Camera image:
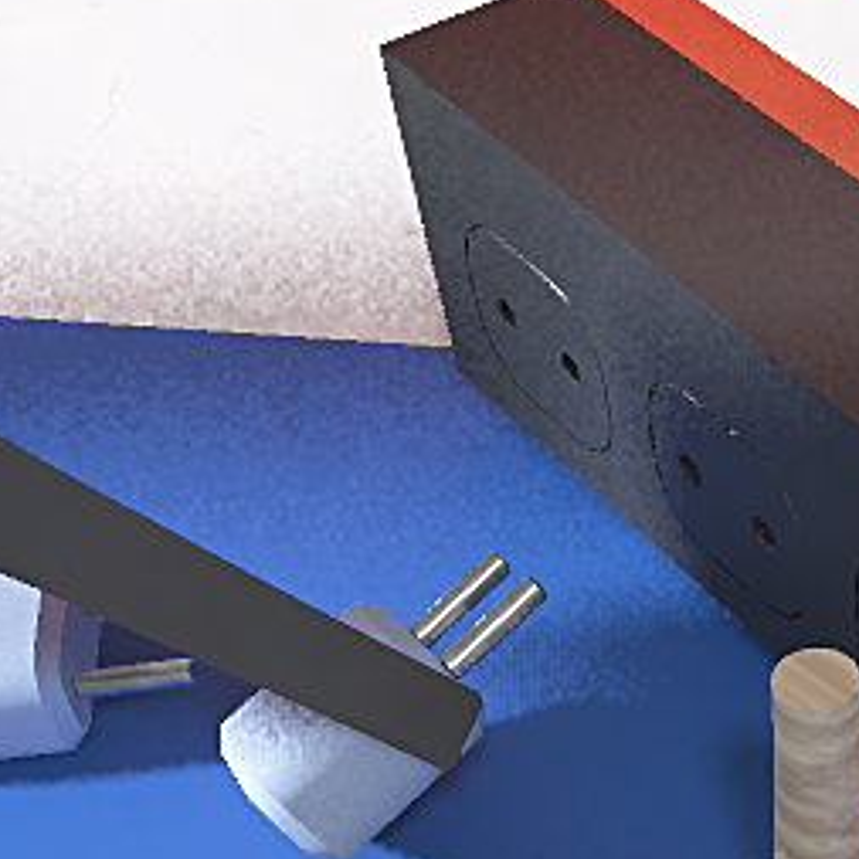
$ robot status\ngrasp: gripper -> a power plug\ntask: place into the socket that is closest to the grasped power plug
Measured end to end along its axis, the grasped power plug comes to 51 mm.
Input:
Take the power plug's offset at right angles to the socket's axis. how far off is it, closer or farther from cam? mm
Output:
farther, 5.9 mm
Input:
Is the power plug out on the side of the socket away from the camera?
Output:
Yes
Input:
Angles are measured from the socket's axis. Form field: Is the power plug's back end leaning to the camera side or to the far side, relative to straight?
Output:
The back end leans 14° to the far side.
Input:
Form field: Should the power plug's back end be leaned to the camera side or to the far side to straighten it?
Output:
The back end should be leaned 14° to the camera side.
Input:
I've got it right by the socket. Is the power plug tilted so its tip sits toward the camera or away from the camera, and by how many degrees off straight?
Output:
Tip toward the camera, 14°
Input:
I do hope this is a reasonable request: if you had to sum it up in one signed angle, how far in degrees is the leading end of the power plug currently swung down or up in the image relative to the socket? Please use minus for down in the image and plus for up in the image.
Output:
+14°
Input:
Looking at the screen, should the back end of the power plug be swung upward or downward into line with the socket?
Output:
upward
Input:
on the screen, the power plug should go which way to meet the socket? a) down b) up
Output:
a
